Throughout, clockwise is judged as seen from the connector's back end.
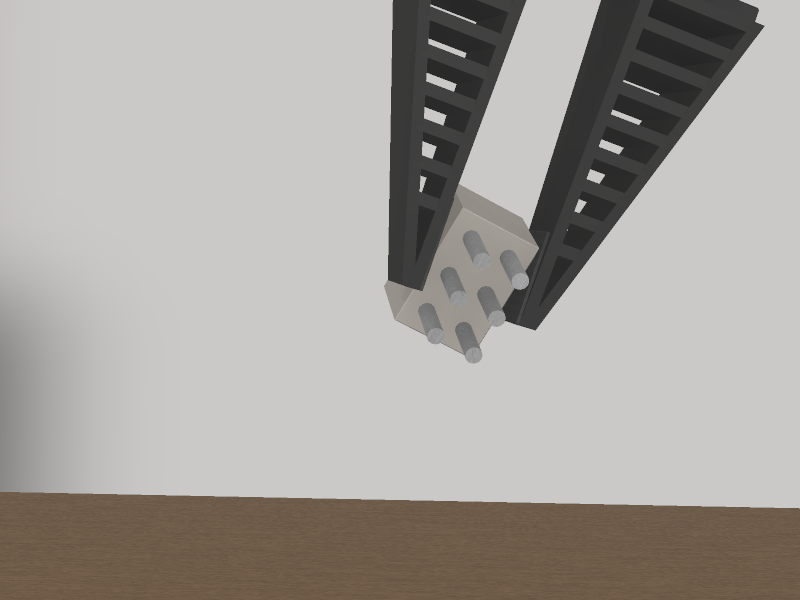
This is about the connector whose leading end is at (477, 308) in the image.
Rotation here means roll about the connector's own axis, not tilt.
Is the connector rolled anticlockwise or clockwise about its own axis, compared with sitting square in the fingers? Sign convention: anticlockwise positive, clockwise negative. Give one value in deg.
8
